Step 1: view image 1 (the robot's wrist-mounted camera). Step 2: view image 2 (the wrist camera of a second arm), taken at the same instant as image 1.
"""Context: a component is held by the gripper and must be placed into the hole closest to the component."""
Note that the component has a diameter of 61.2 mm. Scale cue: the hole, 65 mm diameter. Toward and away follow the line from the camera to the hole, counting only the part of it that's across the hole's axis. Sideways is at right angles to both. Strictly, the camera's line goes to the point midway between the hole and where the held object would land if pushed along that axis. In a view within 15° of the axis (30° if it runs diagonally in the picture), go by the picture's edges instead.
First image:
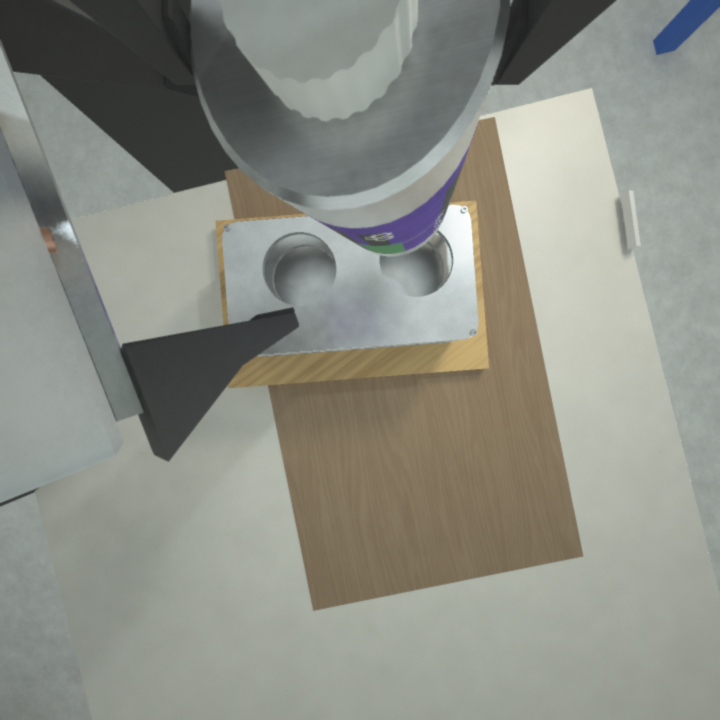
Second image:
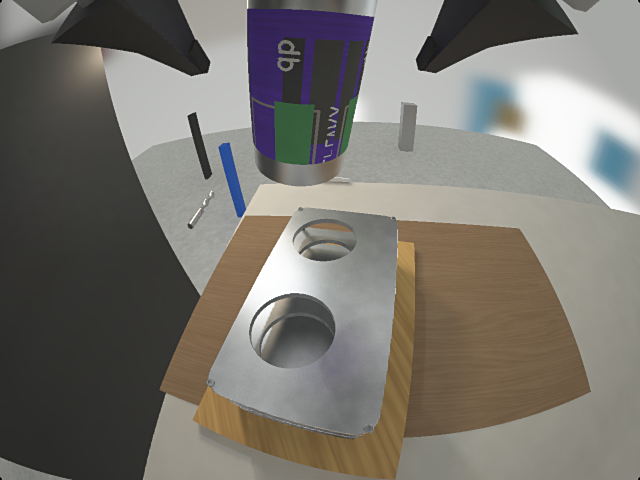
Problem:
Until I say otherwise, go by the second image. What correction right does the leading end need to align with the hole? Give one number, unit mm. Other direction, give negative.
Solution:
14.9
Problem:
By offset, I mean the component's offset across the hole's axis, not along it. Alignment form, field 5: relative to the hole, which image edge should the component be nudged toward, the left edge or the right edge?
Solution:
Right edge
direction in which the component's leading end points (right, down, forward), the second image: [-0.10, 0.56, 0.82]
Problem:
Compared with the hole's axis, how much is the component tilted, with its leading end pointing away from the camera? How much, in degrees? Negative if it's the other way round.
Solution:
15
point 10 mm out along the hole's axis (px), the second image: (324, 230)
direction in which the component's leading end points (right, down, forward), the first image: [0.19, -0.23, 0.96]
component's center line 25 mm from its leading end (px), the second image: (301, 127)
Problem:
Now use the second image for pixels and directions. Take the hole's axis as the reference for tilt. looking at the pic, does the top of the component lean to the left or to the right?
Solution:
right
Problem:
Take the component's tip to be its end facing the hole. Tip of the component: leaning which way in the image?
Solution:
Left
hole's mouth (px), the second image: (324, 237)
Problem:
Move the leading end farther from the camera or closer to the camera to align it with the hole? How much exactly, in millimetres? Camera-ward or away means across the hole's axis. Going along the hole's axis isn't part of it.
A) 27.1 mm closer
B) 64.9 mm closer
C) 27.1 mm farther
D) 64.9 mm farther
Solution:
C
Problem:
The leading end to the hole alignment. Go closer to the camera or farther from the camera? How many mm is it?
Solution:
27.1 mm farther
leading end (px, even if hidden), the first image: (393, 199)
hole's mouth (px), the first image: (416, 259)
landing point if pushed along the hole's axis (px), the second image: (310, 258)
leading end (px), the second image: (299, 158)
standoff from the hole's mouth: 97.3 mm
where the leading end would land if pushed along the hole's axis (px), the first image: (381, 256)
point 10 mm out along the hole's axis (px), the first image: (418, 256)
